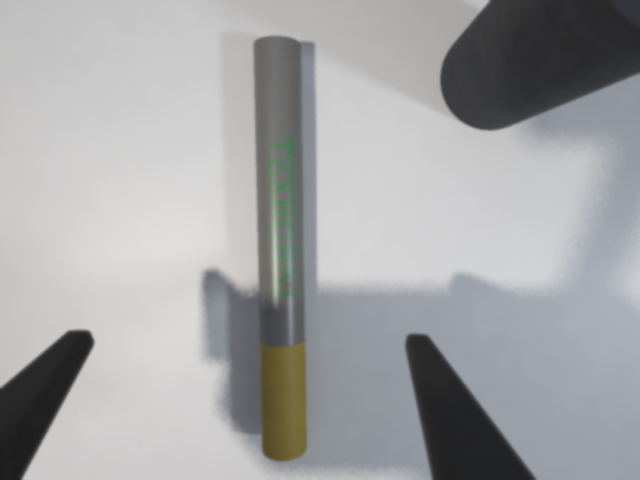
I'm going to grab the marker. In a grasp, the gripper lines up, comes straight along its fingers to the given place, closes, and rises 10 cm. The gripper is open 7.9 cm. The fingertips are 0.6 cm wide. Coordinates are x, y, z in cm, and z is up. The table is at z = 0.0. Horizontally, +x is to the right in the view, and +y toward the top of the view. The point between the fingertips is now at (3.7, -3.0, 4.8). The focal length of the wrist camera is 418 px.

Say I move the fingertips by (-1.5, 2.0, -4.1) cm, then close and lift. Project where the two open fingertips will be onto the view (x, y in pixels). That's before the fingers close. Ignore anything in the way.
(109, 243) and (338, 246)

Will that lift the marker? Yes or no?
Yes

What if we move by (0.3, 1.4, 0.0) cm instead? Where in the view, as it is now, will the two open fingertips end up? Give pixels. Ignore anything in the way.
(103, 280) and (419, 284)

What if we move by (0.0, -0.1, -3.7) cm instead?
(150, 306) and (382, 309)

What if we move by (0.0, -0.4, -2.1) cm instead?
(130, 326) and (390, 330)

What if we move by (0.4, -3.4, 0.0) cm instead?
(113, 464) and (418, 466)
